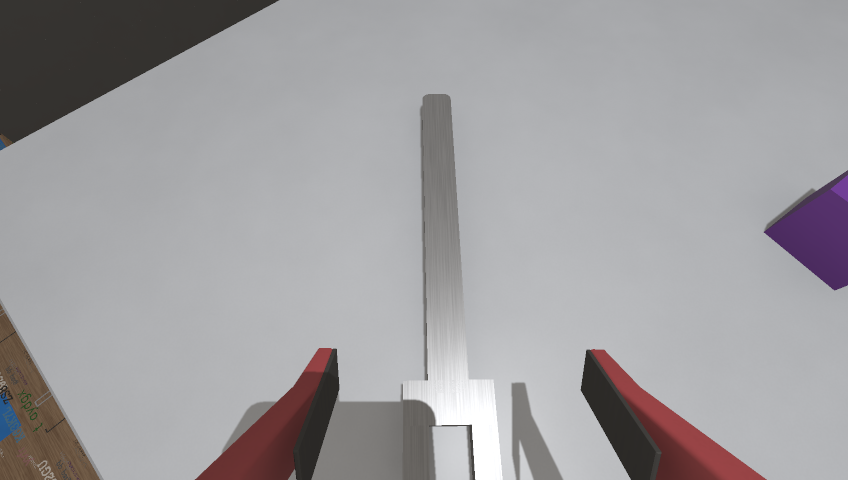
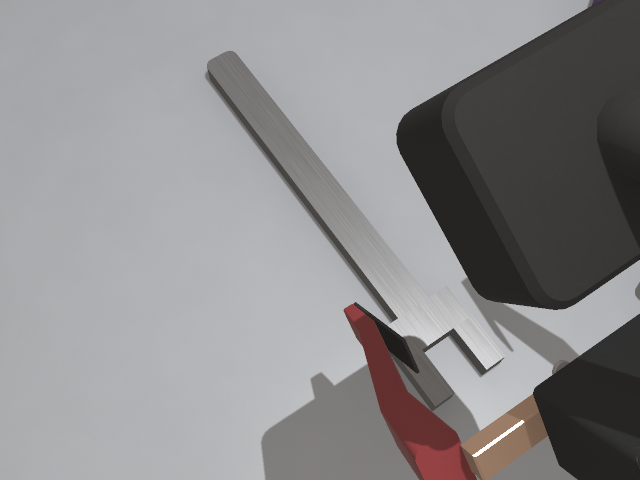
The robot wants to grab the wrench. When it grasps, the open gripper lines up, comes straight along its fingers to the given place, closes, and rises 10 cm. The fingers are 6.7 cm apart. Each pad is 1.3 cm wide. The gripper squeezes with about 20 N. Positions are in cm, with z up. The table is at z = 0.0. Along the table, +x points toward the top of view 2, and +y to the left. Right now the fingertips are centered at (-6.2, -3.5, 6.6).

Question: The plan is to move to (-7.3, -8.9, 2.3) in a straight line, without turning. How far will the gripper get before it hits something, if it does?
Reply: All the way
